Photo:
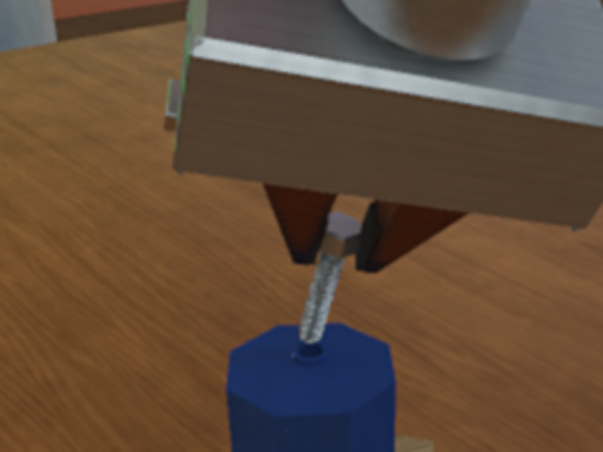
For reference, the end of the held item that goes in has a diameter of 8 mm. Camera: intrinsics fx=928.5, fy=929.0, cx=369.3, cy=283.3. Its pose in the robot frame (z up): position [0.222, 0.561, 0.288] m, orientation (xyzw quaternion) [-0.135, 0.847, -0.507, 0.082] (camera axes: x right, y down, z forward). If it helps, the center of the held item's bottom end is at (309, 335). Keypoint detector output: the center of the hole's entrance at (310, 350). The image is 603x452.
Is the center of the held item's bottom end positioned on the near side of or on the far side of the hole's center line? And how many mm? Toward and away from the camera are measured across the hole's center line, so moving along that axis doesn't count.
far side, 4 mm
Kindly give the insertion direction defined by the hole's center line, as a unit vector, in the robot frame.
[0.00, 0.00, -1.00]
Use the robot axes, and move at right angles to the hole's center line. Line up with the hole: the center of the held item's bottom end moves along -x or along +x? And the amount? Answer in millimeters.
-x, 2 mm
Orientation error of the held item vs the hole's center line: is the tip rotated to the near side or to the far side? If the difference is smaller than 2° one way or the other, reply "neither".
far side
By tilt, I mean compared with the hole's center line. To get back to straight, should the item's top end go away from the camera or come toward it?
Away
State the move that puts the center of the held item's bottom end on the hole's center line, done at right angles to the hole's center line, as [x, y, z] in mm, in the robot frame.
[-1.8, 3.9, 0.0]
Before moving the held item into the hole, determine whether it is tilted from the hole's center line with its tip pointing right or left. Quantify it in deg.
left, 13°
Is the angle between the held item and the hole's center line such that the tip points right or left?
left
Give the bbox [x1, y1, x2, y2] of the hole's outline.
[297, 344, 323, 357]
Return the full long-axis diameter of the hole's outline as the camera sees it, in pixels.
26 px
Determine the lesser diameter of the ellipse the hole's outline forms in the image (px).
14 px
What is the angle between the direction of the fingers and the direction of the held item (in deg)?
9°
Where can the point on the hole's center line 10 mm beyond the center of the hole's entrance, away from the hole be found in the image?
(309, 324)
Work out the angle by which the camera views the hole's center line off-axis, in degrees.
58°
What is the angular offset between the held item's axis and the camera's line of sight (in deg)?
47°
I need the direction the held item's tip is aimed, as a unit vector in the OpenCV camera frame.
[-0.25, 0.74, 0.63]
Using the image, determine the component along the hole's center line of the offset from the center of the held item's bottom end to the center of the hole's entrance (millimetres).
3 mm
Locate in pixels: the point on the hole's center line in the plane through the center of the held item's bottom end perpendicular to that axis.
(309, 341)
